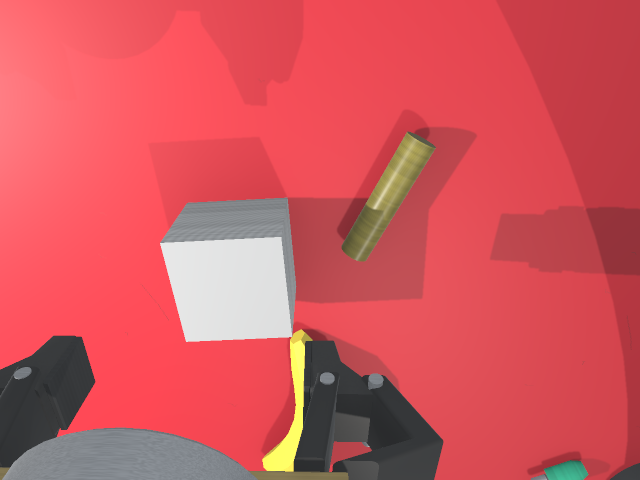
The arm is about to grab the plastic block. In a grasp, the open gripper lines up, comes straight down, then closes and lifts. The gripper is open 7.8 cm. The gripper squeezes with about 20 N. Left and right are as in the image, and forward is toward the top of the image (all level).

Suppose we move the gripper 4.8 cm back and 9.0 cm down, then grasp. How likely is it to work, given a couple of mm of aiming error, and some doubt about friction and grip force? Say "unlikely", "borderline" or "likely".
likely

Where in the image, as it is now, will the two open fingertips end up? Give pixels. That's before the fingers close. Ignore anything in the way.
[180, 311] and [310, 313]

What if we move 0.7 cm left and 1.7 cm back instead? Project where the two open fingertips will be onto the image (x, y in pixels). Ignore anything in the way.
[84, 393] and [288, 397]

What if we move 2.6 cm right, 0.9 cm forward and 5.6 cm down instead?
[196, 258] and [363, 262]

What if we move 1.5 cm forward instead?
[78, 327] and [304, 331]

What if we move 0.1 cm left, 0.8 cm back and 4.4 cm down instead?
[137, 304] and [306, 308]

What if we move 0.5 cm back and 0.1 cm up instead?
[92, 370] and [305, 374]

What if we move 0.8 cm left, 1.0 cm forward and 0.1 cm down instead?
[62, 335] and [283, 339]

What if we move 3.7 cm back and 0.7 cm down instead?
[120, 414] and [306, 417]

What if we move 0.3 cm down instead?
[93, 354] and [305, 358]
